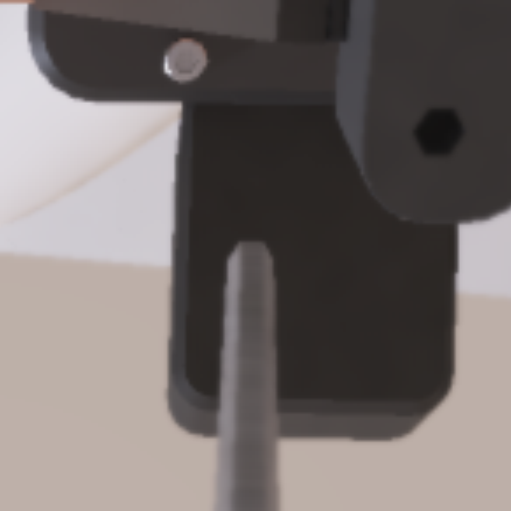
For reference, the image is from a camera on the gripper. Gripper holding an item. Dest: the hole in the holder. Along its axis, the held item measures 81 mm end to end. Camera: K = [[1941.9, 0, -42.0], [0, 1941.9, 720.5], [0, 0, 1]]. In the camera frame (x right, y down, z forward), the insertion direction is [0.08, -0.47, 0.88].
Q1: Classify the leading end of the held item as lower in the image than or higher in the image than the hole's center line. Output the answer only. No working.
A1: Lower
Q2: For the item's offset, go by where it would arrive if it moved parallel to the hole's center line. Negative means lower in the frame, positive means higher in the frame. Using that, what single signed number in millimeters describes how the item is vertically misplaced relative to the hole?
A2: -9 mm
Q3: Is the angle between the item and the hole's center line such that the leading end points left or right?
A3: Right
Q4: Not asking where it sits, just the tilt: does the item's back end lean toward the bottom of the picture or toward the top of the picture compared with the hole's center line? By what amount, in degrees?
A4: 0°
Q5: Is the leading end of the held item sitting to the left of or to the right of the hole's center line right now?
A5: Left
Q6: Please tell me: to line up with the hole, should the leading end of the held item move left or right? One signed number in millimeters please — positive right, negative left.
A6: +13
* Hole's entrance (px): (439, 132)
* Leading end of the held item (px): (250, 260)
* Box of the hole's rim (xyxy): [414, 108, 464, 155]
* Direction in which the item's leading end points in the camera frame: [0.14, -0.46, 0.88]
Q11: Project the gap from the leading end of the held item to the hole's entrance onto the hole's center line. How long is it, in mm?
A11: Hard to tell from nearly end-on: probably 0 to 15 mm. A look from the side would help.
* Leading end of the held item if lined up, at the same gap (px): (441, 136)
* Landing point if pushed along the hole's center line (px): (249, 255)
